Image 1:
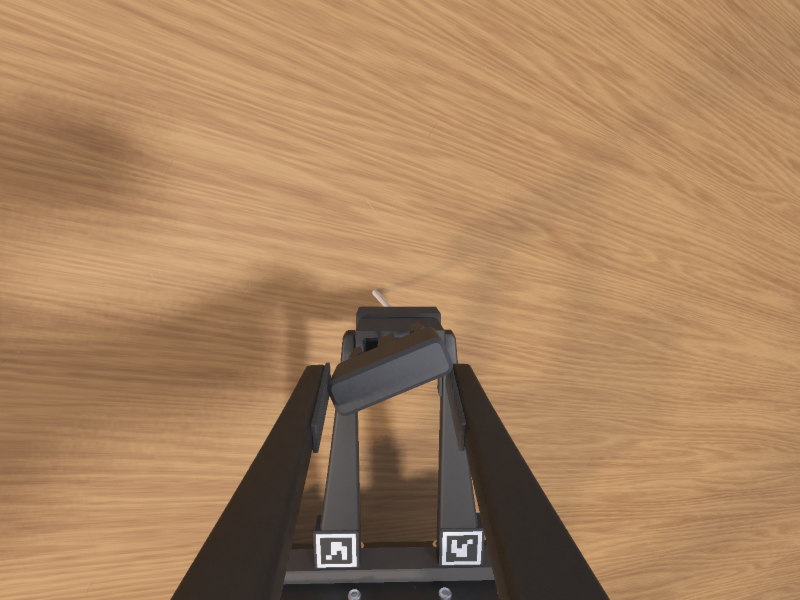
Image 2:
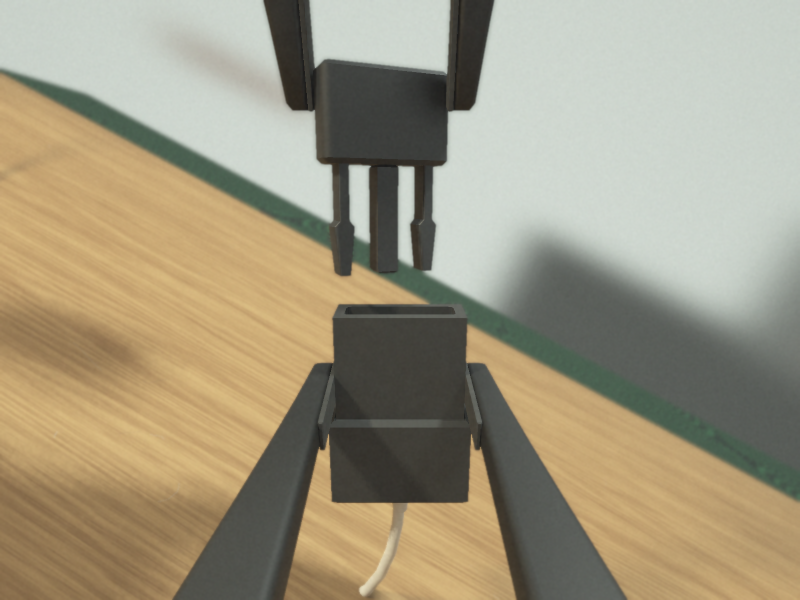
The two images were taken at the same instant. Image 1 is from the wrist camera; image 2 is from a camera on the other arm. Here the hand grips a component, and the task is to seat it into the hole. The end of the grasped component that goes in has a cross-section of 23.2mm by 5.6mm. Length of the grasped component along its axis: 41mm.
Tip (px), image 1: (389, 344)
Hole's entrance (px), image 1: (400, 347)
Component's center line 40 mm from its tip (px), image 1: (390, 377)
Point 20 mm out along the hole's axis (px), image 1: (402, 363)
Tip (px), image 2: (383, 271)
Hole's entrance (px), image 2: (400, 310)
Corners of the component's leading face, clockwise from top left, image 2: (334, 272), (421, 267), (432, 270), (341, 276)
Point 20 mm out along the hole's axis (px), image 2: (400, 217)
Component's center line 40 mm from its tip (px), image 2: (382, 74)
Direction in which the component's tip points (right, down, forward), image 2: [0.00, 0.98, 0.22]
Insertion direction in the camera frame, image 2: [0.00, 0.97, 0.26]
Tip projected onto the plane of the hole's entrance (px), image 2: (384, 307)
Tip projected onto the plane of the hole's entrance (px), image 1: (389, 338)

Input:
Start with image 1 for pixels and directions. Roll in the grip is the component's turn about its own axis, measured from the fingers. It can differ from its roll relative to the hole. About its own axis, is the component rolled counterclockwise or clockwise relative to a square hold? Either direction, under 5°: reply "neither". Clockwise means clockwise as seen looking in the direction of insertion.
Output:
Counterclockwise

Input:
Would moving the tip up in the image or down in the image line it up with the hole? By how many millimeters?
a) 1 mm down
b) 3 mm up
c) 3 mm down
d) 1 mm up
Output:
c

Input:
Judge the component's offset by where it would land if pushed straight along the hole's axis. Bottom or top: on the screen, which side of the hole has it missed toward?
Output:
top

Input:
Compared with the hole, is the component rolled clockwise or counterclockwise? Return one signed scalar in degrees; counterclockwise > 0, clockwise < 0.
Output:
+22.4

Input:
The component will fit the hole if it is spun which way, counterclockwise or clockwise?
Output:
clockwise

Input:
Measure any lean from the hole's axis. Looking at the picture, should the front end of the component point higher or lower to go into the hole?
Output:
higher

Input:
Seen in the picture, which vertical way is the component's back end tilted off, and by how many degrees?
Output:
Up, 2.5°
